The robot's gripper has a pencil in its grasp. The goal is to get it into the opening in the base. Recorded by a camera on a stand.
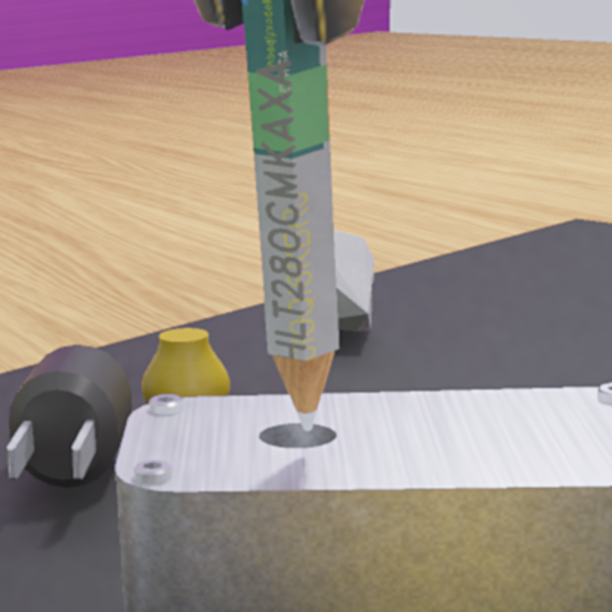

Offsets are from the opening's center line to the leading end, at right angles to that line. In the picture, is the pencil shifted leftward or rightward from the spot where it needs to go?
It's shifted rightward.

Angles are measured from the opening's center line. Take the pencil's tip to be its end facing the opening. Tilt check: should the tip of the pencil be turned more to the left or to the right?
left

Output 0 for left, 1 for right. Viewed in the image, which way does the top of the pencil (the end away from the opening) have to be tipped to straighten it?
1

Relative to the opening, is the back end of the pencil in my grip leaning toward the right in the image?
No

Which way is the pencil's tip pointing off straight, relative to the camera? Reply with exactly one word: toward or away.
away

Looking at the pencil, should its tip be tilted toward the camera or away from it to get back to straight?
toward

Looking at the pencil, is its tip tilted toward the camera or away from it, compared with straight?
away

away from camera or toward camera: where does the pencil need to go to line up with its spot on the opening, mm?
away from camera, 6 mm

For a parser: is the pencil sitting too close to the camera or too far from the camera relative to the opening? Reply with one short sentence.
It is too close to the camera.
